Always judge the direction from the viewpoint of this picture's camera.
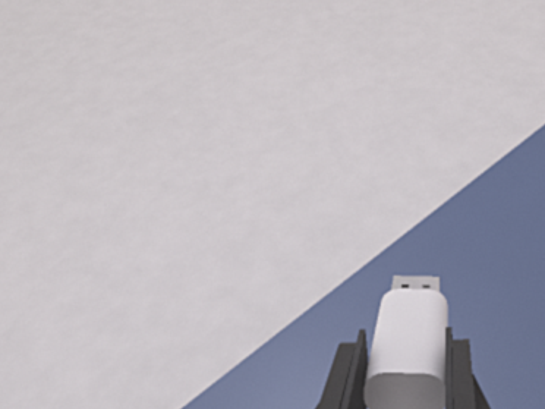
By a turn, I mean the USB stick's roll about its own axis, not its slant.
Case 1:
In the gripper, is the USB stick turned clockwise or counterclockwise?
Clockwise
